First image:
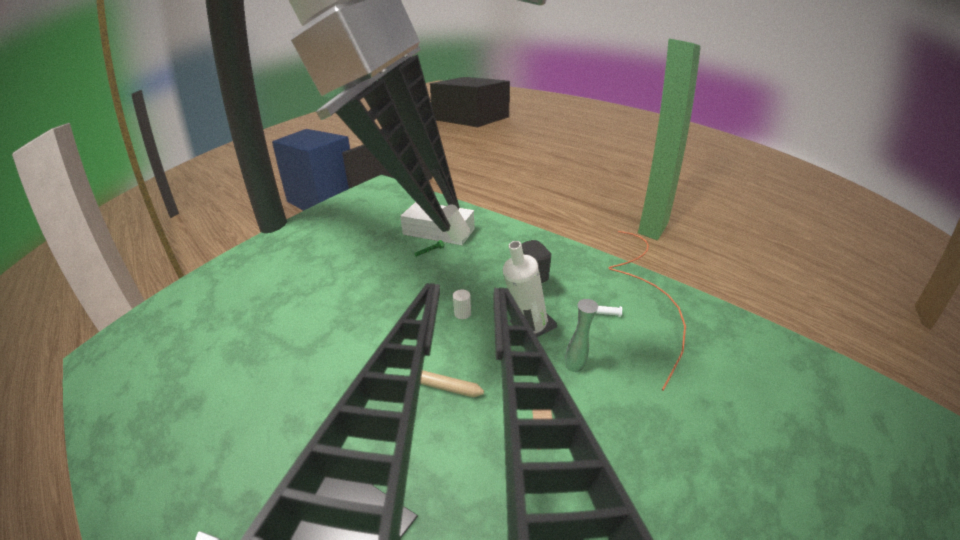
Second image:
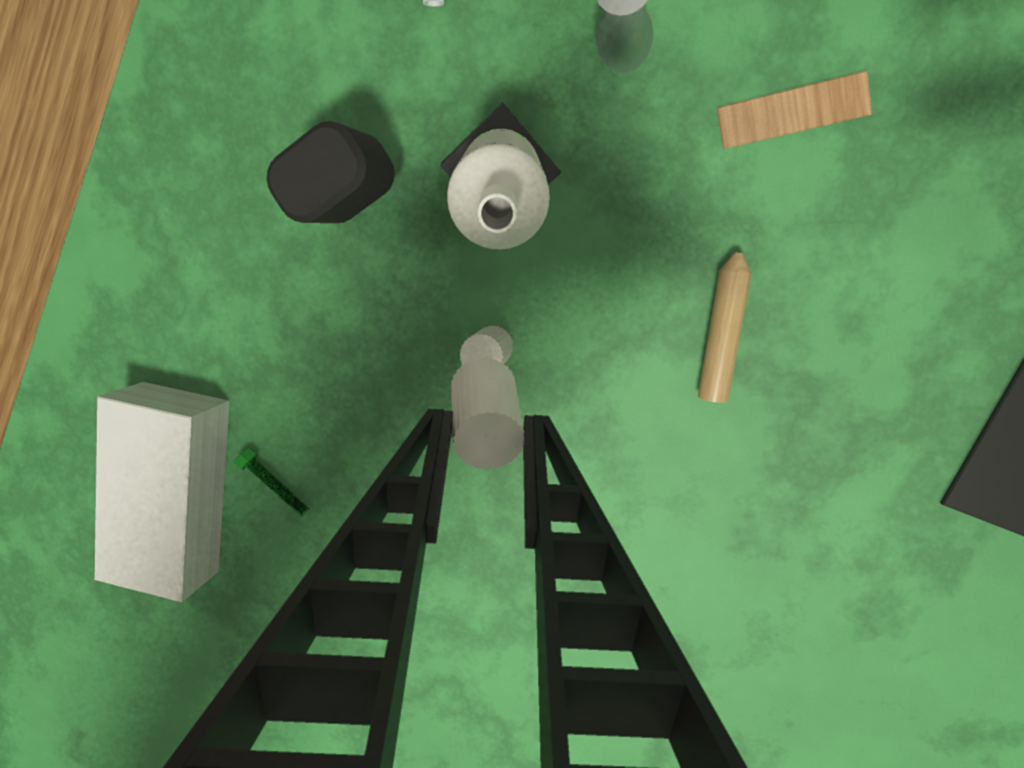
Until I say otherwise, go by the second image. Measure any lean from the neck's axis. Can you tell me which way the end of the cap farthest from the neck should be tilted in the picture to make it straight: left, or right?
Left
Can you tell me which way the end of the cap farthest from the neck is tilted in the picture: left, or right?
Right
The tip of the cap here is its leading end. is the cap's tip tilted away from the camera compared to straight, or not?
no
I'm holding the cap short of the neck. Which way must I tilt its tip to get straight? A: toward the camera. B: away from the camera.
B
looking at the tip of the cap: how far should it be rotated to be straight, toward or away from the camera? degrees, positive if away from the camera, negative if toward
+9°
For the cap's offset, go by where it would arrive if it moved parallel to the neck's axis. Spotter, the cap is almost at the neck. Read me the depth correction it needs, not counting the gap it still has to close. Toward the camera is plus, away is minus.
+43.4 mm
